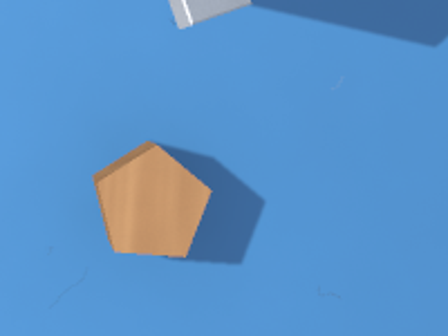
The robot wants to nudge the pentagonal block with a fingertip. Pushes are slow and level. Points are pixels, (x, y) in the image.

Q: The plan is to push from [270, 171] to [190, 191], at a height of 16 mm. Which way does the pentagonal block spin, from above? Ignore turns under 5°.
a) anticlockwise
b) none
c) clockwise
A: b
